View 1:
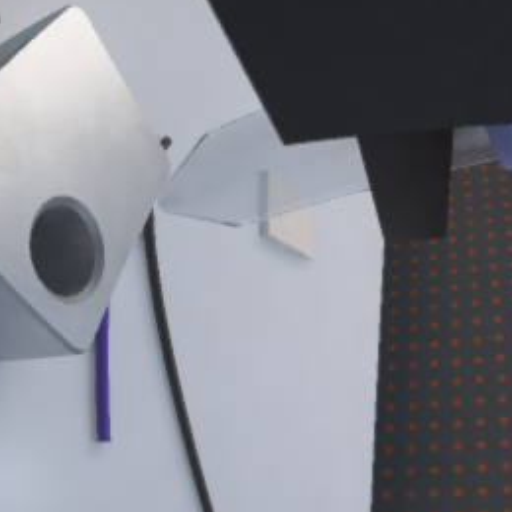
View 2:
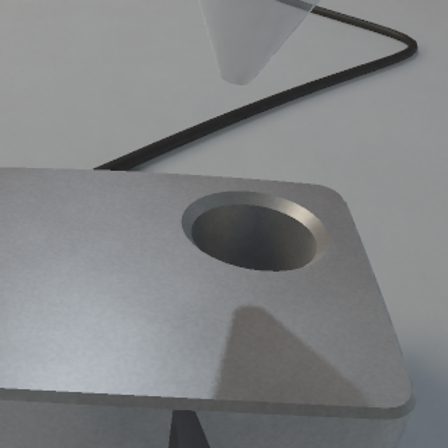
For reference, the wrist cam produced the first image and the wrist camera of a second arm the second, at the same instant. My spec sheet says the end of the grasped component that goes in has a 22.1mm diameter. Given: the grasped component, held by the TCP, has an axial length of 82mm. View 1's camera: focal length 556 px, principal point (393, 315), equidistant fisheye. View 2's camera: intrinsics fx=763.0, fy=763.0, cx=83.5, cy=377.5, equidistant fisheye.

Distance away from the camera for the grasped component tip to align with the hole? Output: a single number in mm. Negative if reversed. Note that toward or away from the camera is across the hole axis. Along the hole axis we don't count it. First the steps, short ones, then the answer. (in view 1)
View 1: tip at (165, 201), hole at (69, 249)
View 2: tip at (235, 76), hole at (255, 227)
Let g be the gap along the axis, d the offset away from view 1's camera, and s the offset downward in view 1
s ≈ -5.5 mm
In view 1 it looks 24.7 mm out along the axis: 0.7 g + 0.71 d + 0.02 s = 24.7
In view 2 it looks -6.8 mm across the axis (right is positive): -0.9 d + 0.43 s = -6.8
Solving: g = 30.4 mm, d = 4.9 mm
=> -4.9

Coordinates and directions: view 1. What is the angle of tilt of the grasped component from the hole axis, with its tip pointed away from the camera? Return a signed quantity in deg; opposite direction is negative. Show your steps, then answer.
Tip at (165, 201)
30 mm back along its center line: (265, 164)
If it were straight, that would be at (279, 176)
The difference has a component of 9.0 px toward the camera
At about 1.89 px/mm, that's 9.0 / 1.89 = 4.8 mm
Its tail end leans asin(4.8 / 30) = 9° that way, so its tip points away from the camera
=> 9

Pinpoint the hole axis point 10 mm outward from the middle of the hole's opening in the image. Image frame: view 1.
(95, 242)

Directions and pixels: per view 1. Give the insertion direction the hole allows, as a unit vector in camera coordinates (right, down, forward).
[-0.97, 0.10, 0.23]

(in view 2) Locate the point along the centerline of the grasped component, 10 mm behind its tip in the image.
(247, 23)

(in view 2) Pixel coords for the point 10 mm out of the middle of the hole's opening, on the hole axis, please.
(263, 181)

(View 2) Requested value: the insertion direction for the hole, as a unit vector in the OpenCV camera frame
[0.00, 0.73, 0.69]

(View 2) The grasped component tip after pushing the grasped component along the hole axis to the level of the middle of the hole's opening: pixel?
(218, 229)

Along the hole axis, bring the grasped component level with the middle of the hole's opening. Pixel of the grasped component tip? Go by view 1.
(76, 225)
